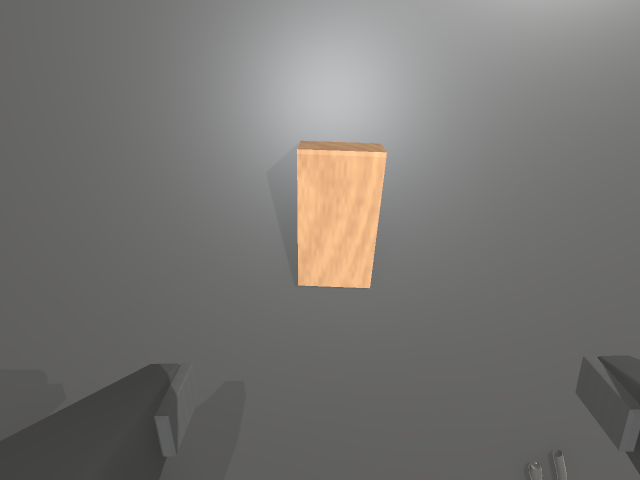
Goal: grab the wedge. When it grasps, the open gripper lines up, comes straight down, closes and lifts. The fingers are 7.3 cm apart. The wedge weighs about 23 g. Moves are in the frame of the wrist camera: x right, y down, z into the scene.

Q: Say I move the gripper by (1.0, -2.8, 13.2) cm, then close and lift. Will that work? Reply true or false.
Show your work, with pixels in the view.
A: Open fingertips: (291, 238) and (440, 234)
Their height above the table: 0.6 cm
Way in: clear.
The fingers overlap it by 0.7 cm from their tips.
Width at the pads: 3.8 cm
Once gripped, the pads press on it about 5° from head-on.
Weight: about 23 g
Center of mass: (338, 203), 1.8 cm horizontally from the middle of where it's gripped
The pads can hold that.
Answer: true

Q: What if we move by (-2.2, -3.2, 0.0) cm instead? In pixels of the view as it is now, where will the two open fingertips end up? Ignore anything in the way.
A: (83, 217) and (461, 205)

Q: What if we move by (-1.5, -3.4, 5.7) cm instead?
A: (199, 220) and (426, 214)
